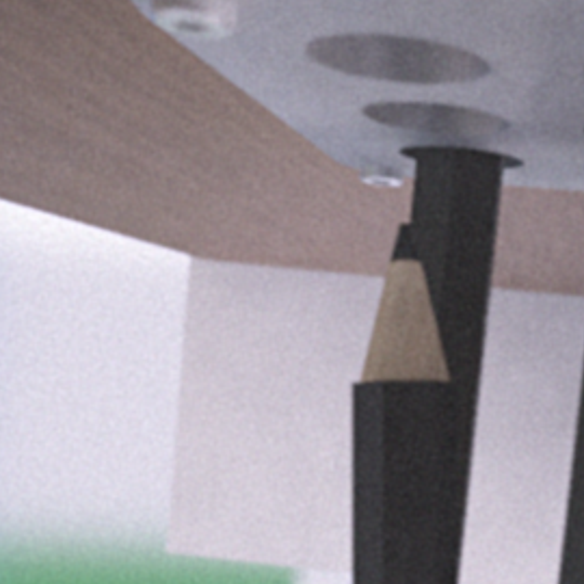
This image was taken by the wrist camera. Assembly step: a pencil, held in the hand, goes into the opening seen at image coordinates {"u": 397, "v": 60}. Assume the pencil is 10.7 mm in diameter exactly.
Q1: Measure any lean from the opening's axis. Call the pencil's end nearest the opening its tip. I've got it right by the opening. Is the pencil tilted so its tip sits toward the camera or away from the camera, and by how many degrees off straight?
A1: Tip away from the camera, 7°
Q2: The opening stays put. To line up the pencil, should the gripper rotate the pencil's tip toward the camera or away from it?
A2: Rotate the tip 7° toward the camera.
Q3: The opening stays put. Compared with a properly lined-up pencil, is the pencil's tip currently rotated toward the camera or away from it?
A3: The tip is rotated 7° away from the camera.
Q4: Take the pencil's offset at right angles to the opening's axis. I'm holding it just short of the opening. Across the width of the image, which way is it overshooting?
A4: To the right.
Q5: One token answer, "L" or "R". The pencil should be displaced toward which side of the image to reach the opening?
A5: L
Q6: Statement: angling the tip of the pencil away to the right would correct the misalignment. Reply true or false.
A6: true
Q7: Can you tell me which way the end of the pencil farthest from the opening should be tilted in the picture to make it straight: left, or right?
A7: Left
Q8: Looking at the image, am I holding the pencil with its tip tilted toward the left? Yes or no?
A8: Yes
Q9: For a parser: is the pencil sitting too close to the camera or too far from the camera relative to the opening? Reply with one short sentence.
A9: It is too far from the camera.
